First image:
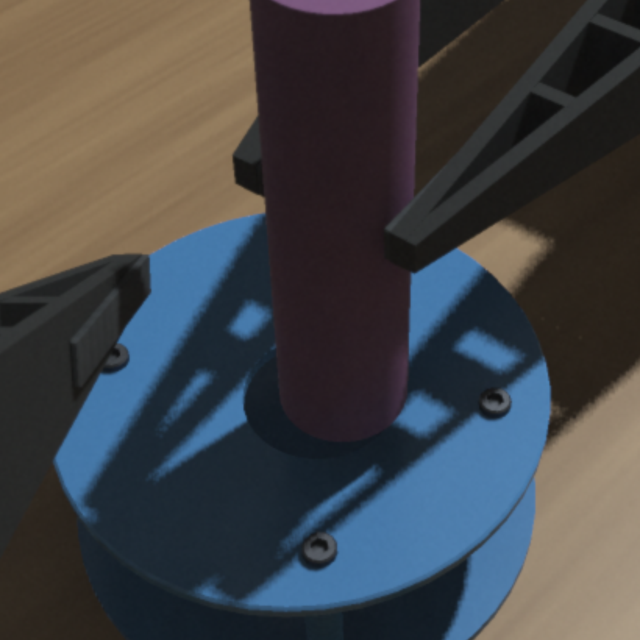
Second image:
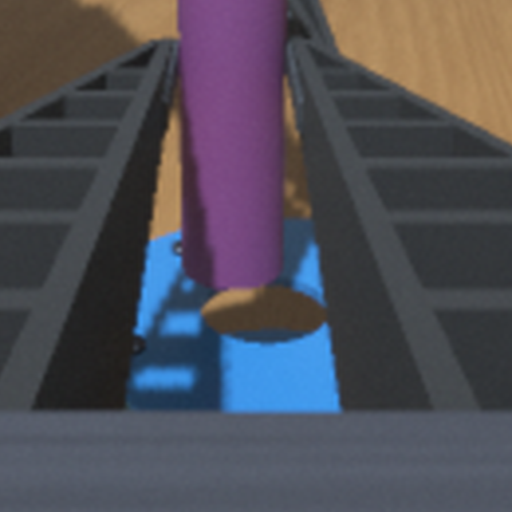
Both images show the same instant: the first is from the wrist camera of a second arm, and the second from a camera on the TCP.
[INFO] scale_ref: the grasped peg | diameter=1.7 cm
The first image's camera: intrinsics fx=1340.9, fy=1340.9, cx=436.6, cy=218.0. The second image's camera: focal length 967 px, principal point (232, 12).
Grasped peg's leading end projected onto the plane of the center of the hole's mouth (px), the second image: (232, 301)
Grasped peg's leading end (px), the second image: (232, 263)
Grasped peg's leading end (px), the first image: (343, 389)
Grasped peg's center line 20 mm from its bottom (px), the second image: (232, 151)

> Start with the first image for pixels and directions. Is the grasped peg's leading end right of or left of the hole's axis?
Right

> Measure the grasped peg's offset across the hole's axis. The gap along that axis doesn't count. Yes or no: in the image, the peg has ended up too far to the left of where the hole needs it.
No

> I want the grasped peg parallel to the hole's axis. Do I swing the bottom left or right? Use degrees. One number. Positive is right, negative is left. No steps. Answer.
0
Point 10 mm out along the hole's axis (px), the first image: (318, 348)

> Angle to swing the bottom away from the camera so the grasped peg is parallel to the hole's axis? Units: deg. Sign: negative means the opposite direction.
0

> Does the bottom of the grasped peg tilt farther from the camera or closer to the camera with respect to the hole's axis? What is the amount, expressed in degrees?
0°
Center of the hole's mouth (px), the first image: (320, 394)
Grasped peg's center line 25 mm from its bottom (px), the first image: (340, 260)
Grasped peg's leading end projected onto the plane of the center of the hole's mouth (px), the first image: (344, 420)
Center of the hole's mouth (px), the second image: (265, 307)

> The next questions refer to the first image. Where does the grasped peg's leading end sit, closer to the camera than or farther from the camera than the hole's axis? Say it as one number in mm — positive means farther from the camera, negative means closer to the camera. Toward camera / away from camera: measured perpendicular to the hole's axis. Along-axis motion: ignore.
-4.7
